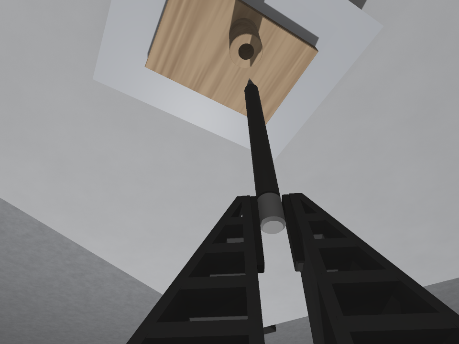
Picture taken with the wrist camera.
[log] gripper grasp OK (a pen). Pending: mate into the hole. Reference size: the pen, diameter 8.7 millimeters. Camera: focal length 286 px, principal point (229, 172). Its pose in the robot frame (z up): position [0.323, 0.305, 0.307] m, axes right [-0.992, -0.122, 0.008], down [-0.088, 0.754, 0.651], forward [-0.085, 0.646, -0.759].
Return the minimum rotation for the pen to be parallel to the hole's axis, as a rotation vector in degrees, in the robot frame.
[-2, 0, 0]
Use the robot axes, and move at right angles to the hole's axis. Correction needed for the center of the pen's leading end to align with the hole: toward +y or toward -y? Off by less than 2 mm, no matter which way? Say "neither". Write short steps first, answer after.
Move to the right ≈ 0.6 mm, along [-0.95, -0.31, 0.00]
Move further from the camera ≈ -15.2 mm, along [-0.31, 0.95, 0.00]
y: 0.6 × -0.31 + -15.2 × 0.95 = -14.6 mm
Answer: -y
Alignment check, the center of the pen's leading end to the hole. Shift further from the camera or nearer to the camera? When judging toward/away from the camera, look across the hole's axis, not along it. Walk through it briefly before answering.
Leading end at (249, 79), hole at (246, 51)
Gap along the axis ≈ 9.3 mm
Pushed straight in, it lands at (248, 73)
Its miss has a component of 22.1 px further from the camera
Scale that way ≈ 1.45 px/mm
Offset = 22.1 / 1.45 = 15.2 mm
Answer: nearer
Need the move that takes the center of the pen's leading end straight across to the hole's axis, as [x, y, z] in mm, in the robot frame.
[4.1, -14.7, 0.0]
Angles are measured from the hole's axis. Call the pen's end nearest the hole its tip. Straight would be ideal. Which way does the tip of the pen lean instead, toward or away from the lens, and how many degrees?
Away from the lens, 2°
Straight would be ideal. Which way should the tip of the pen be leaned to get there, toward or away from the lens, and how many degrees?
Toward the lens, 2°
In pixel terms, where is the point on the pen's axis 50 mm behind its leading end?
(254, 113)
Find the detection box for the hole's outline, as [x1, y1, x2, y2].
[238, 43, 254, 59]
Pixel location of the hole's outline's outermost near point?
(244, 43)
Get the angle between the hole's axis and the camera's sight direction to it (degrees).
18 degrees
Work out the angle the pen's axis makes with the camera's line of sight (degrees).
21 degrees
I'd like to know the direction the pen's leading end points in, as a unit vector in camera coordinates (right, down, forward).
[0.00, -0.63, 0.78]
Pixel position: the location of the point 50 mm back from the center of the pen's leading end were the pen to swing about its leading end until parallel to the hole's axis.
(254, 115)
